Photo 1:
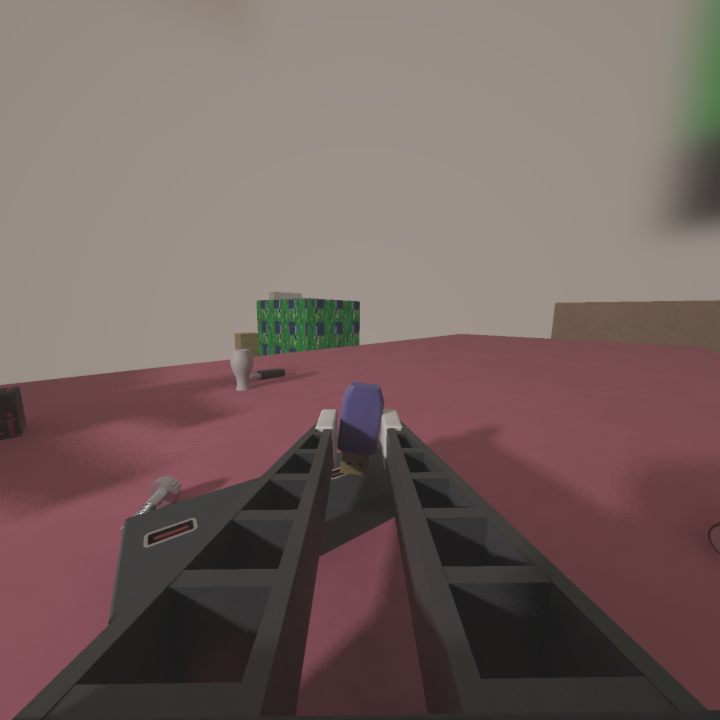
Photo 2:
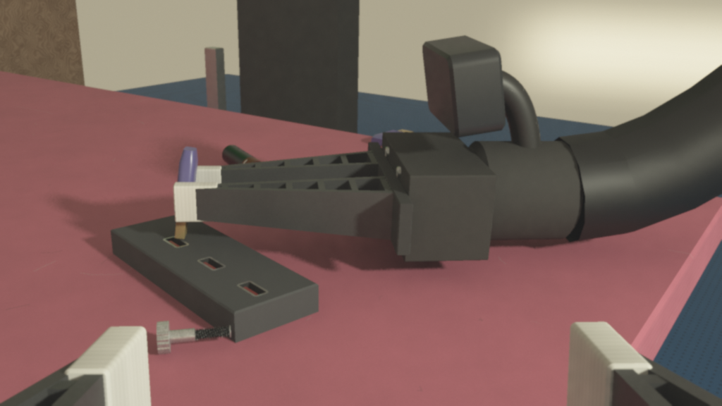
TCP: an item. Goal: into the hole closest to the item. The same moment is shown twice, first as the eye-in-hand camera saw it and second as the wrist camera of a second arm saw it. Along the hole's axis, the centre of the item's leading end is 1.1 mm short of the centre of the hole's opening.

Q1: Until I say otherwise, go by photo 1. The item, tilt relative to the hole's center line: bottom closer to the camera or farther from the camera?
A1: farther
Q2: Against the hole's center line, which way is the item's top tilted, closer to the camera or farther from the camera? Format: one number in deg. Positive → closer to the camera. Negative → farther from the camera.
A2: 8.8
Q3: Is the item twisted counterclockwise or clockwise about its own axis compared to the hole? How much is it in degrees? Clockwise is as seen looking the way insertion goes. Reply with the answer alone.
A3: clockwise, 34.6°
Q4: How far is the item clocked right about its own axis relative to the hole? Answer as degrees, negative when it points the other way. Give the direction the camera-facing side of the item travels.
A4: -34.6
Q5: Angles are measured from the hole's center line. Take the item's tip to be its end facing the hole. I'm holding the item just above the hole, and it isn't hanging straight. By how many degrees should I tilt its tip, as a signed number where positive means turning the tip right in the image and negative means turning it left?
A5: 6.2°
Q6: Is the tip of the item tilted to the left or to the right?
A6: The tip is tilted to the left.
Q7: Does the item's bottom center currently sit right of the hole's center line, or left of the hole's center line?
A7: right
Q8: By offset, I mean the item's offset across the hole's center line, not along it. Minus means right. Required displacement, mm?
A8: 5 mm
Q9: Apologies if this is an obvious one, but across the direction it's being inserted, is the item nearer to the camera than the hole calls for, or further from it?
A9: nearer
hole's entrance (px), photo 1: (341, 471)
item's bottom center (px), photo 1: (353, 471)
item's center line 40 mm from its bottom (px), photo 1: (364, 390)
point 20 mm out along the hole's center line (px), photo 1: (341, 429)
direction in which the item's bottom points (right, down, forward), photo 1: [-0.12, 0.95, 0.30]
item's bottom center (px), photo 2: (180, 235)
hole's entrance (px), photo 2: (175, 241)
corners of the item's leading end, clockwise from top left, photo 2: (177, 231), (186, 232), (184, 239), (174, 238)
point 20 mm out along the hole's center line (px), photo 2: (173, 201)
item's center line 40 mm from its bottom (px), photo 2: (189, 153)
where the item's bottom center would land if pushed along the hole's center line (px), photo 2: (180, 237)
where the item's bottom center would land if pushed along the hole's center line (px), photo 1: (353, 473)
